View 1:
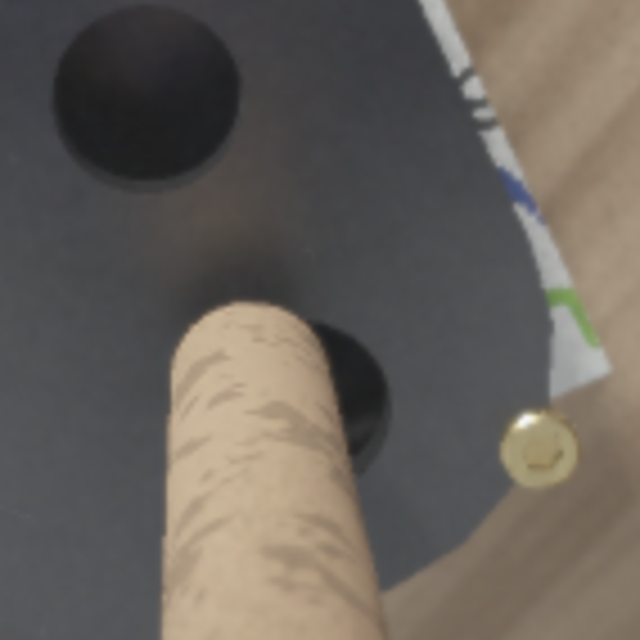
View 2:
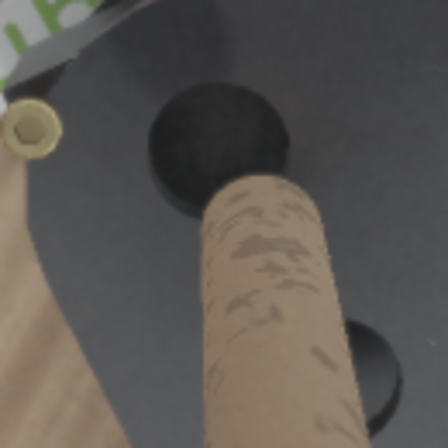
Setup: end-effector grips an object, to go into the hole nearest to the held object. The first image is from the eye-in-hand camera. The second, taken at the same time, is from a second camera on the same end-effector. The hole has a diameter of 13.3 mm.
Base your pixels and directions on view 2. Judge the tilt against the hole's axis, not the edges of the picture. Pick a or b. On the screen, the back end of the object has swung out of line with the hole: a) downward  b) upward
a

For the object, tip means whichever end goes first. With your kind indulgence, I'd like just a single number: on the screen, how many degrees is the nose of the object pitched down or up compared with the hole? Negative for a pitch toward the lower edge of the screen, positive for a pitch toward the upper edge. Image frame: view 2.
+3°

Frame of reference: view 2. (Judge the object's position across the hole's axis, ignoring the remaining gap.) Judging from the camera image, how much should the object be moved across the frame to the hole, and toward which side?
3.8 mm toward the left

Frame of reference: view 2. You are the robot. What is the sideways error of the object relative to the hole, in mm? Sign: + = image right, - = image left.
+3.8 mm

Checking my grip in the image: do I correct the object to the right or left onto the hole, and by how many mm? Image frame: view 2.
Left, 3.8 mm

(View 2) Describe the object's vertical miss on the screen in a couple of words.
Too far down

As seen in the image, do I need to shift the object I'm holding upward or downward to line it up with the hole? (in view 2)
upward
